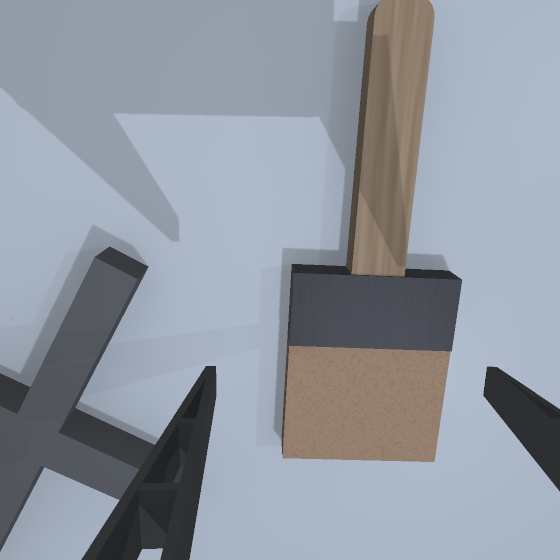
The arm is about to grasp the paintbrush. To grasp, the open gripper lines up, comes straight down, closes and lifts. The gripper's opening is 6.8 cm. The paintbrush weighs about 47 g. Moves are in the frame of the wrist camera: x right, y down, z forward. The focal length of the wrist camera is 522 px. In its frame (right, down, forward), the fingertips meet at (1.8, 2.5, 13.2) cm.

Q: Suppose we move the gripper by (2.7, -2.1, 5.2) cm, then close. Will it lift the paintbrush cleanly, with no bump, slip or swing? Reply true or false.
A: false

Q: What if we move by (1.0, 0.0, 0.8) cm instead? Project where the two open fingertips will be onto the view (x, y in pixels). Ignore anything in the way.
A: (257, 374) and (510, 375)

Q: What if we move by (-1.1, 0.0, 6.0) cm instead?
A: (206, 349) and (391, 349)

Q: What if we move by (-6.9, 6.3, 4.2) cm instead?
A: (22, 546) and (228, 544)

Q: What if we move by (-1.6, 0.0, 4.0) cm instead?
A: (182, 357) and (390, 357)

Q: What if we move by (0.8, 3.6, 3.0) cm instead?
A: (255, 478) and (474, 476)

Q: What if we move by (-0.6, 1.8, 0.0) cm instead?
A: (192, 452) and (461, 451)

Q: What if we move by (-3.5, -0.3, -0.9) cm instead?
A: (60, 373) and (351, 373)
